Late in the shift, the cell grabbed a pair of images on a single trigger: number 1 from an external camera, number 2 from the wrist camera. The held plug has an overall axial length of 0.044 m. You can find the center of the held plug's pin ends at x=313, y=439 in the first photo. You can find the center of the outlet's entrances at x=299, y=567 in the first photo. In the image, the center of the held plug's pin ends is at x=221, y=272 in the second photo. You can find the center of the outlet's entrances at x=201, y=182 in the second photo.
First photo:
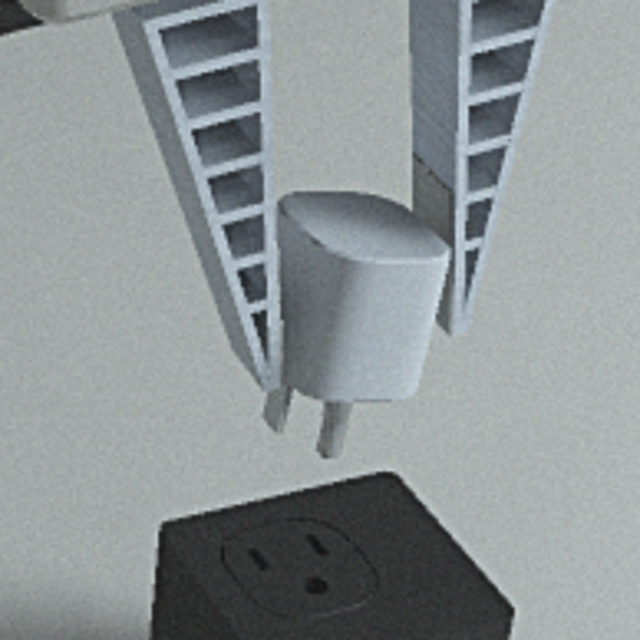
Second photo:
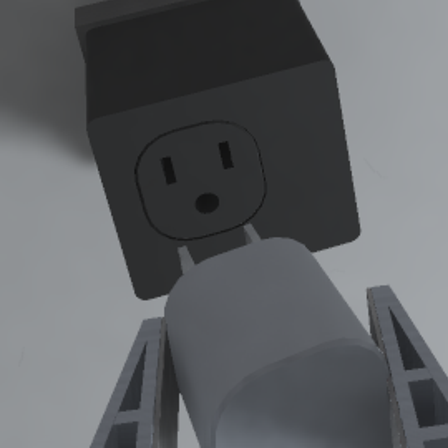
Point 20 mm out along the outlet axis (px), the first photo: x=310, y=484
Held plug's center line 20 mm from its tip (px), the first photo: x=336, y=343
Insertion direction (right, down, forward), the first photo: [-0.09, 0.80, 0.60]
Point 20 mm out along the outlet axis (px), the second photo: x=214, y=242
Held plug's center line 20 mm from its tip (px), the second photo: x=255, y=339
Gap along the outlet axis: 29.7 mm
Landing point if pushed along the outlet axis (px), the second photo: x=201, y=178
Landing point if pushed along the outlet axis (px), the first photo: x=297, y=564
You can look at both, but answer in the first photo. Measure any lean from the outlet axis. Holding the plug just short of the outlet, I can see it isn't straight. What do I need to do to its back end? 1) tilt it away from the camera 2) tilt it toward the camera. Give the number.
2
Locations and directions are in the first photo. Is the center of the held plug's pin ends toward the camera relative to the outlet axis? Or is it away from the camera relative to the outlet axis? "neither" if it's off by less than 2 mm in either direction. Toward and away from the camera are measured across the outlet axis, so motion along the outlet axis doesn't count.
neither
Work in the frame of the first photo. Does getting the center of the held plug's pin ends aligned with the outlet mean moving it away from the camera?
No
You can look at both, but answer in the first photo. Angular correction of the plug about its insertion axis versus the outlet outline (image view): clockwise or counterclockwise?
counterclockwise
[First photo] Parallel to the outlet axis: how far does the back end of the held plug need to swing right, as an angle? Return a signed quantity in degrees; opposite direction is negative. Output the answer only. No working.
-5
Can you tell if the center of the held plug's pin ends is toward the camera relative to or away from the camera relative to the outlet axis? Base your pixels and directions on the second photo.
Toward
